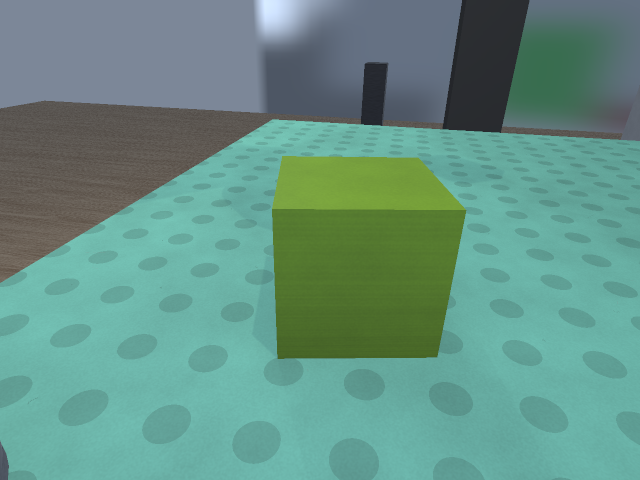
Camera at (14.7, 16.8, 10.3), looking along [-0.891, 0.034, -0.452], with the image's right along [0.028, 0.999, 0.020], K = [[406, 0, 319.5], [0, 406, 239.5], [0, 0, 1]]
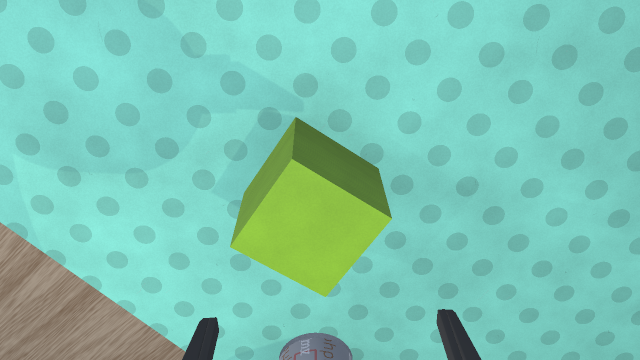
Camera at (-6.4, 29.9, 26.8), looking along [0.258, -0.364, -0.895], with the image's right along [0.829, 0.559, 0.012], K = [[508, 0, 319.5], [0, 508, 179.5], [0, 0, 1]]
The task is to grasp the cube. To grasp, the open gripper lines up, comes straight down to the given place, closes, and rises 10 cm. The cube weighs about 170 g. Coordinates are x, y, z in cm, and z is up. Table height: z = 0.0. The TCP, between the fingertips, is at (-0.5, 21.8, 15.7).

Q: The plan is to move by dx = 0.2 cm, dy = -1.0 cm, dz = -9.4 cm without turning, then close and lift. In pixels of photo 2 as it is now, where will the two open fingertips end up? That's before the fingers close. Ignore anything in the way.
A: (246, 195) and (381, 190)

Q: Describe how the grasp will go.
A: The fingers miss it, and close on air.
